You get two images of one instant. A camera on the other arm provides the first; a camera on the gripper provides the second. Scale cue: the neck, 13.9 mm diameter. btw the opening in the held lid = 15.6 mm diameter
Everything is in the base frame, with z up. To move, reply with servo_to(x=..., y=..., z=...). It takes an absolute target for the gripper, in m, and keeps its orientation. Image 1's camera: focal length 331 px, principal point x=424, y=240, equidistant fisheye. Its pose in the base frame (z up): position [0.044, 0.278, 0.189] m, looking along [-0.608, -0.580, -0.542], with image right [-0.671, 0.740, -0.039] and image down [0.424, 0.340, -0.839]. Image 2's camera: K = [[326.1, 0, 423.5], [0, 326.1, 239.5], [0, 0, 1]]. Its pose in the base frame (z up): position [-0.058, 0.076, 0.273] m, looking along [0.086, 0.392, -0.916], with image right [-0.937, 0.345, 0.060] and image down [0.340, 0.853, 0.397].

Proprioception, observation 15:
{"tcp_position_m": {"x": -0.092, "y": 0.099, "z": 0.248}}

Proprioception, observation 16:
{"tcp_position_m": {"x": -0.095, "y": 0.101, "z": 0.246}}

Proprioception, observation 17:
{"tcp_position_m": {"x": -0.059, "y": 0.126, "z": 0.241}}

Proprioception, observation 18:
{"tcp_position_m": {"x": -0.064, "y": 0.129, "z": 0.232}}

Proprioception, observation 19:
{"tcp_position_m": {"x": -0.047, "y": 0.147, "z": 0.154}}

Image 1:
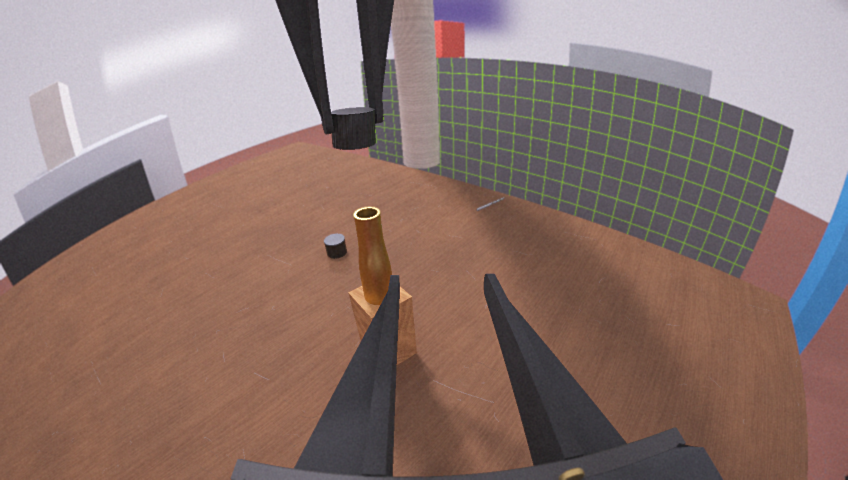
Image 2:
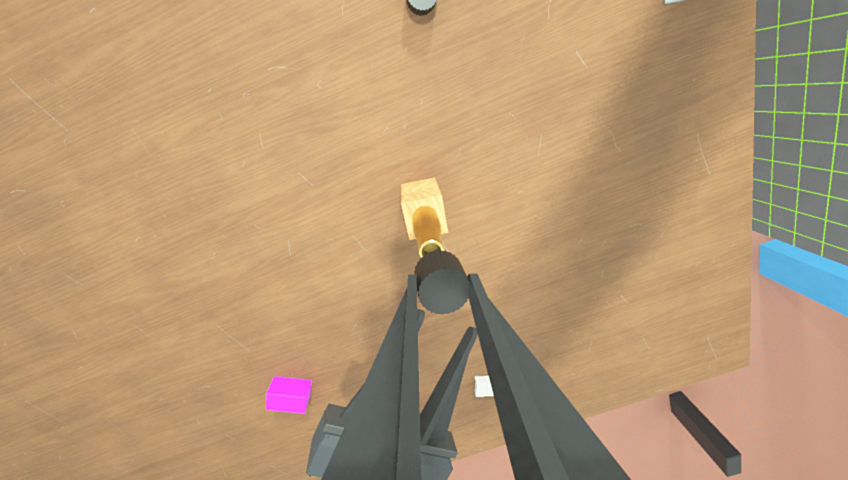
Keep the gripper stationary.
servo_to(x=-0.047, y=0.147, z=0.154)
